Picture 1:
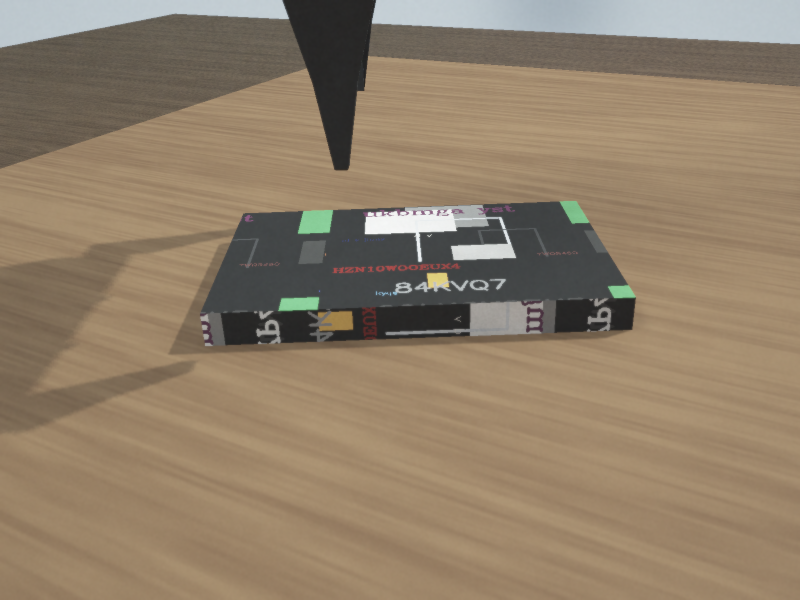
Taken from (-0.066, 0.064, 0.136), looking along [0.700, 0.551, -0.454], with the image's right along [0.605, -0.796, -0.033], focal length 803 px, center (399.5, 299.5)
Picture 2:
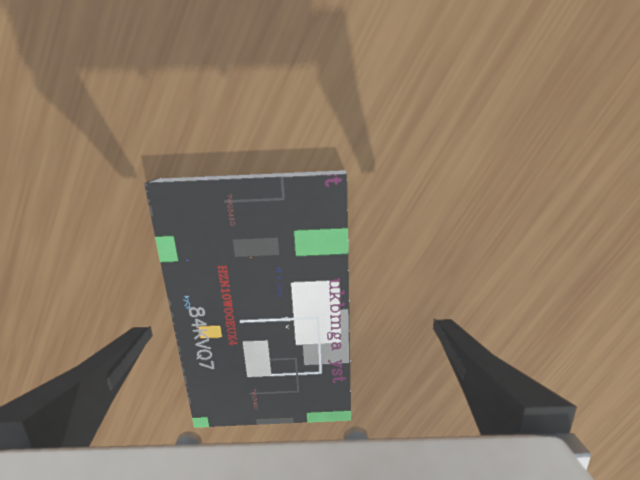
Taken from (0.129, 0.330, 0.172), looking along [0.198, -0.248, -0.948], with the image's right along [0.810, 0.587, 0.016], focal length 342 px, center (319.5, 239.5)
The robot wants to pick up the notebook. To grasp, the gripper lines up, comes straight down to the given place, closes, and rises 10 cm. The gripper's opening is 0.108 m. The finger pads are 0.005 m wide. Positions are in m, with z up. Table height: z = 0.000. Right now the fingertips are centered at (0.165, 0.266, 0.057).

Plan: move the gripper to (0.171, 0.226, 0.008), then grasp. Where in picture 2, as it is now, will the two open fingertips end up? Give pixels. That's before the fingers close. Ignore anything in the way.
(168, 336) and (363, 331)

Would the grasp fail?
No.

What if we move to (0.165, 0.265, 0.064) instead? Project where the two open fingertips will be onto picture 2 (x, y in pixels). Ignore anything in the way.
(143, 342) and (436, 334)

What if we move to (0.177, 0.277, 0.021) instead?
(219, 283) and (442, 278)
